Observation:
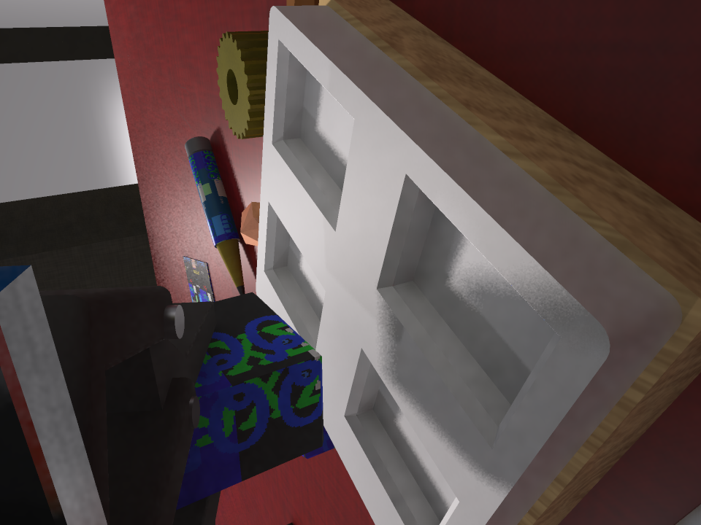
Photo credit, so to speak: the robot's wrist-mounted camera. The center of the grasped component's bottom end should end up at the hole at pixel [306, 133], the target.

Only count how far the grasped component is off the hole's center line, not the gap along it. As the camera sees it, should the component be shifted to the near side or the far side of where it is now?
the near side

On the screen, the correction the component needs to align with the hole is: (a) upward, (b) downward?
(a) upward

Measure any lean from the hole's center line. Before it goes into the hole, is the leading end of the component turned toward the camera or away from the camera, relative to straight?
away

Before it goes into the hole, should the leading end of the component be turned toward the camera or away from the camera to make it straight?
toward

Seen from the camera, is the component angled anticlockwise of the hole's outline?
Yes
